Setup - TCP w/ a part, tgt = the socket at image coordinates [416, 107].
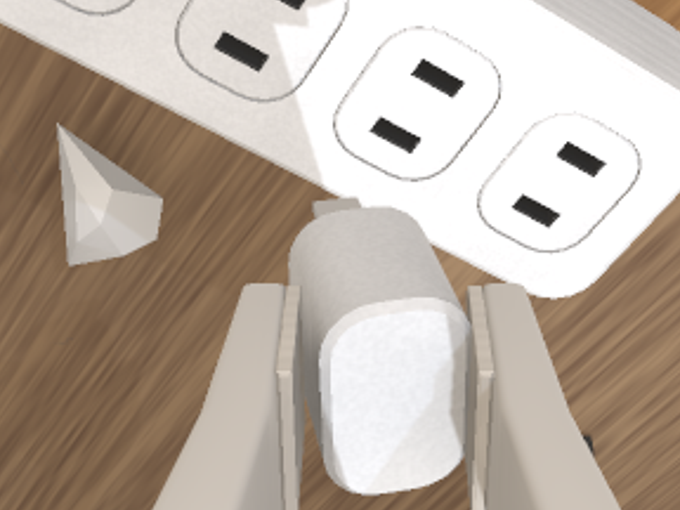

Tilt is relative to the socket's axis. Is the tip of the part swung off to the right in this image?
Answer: No.

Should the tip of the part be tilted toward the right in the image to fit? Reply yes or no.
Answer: yes

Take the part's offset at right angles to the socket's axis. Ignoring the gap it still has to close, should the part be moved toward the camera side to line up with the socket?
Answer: No

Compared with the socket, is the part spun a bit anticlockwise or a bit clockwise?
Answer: anticlockwise

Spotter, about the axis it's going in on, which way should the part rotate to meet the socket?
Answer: Clockwise

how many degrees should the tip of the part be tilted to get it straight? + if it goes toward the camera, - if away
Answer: +7°

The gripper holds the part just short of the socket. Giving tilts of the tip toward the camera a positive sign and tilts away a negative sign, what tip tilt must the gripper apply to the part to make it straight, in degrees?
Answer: +7°

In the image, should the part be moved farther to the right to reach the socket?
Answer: Yes
